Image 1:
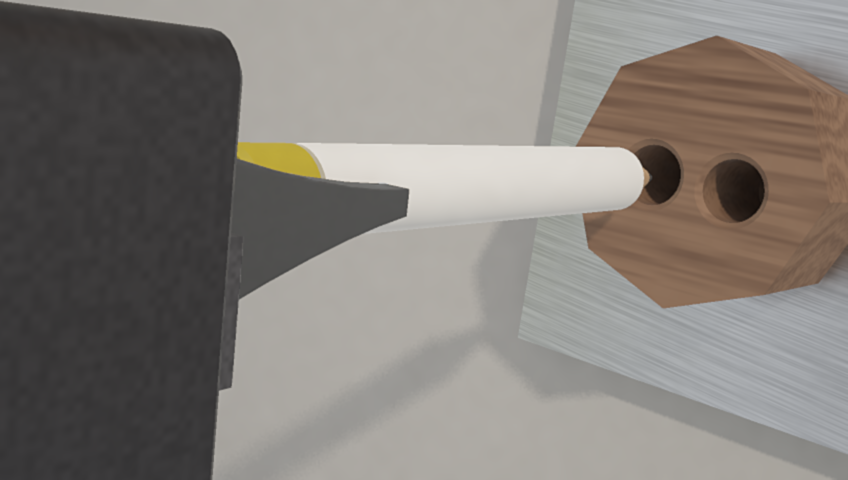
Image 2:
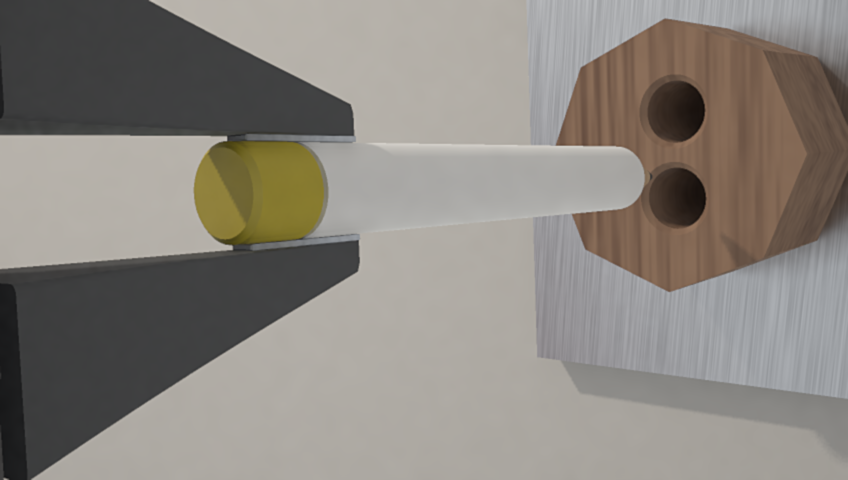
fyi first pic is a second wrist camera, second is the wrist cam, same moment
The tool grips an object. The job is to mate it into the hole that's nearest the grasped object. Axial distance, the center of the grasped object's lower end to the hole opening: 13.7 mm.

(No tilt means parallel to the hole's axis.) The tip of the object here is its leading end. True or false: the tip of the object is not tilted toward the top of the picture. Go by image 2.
True
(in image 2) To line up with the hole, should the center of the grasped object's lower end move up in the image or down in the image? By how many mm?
Down, 7 mm
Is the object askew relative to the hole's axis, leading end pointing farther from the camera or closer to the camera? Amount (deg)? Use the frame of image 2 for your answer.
Farther, 2 degrees
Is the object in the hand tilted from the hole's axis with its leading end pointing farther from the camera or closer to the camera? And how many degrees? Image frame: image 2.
Farther, 2 degrees
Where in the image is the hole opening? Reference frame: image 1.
(650, 174)
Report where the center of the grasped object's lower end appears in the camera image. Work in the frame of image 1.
(649, 177)
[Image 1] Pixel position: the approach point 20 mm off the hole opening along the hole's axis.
(615, 173)
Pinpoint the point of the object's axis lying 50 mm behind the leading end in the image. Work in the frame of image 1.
(551, 181)
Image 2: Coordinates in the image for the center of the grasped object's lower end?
(649, 176)
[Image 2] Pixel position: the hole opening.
(674, 198)
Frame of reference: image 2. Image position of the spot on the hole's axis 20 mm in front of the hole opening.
(640, 204)
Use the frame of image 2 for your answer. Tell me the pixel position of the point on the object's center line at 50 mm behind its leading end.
(552, 180)
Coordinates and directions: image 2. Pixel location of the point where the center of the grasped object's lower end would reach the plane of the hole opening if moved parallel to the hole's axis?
(672, 174)
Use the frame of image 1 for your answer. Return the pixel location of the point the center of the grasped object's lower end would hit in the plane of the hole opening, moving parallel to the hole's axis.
(672, 177)
